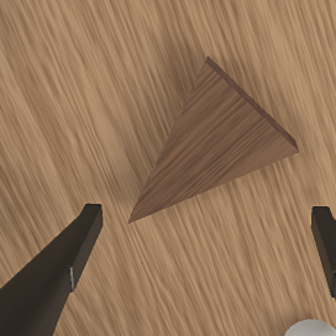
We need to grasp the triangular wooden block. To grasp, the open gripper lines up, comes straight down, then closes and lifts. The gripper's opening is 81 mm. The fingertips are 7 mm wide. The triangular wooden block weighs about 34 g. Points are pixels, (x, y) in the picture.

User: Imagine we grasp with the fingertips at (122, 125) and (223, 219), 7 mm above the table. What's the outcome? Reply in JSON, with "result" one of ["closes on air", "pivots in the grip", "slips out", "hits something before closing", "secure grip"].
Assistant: {"result": "secure grip"}
